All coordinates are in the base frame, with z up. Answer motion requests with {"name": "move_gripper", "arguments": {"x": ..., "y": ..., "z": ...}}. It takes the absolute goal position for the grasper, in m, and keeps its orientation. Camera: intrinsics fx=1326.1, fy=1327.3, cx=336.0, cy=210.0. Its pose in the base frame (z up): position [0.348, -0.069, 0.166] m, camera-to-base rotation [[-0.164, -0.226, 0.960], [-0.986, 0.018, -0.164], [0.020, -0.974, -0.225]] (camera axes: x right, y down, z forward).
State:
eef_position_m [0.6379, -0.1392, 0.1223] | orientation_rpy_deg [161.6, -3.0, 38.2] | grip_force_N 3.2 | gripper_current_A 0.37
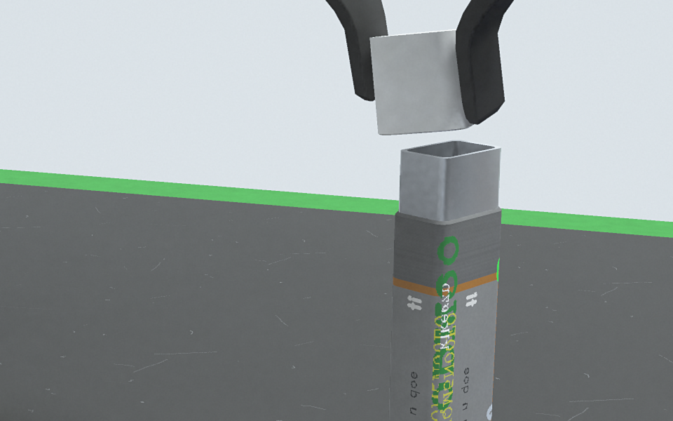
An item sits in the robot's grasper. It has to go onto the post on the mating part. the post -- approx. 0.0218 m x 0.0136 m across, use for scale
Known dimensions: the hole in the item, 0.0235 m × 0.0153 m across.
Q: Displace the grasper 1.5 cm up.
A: {"name": "move_gripper", "arguments": {"x": 0.6379, "y": -0.1392, "z": 0.1373}}
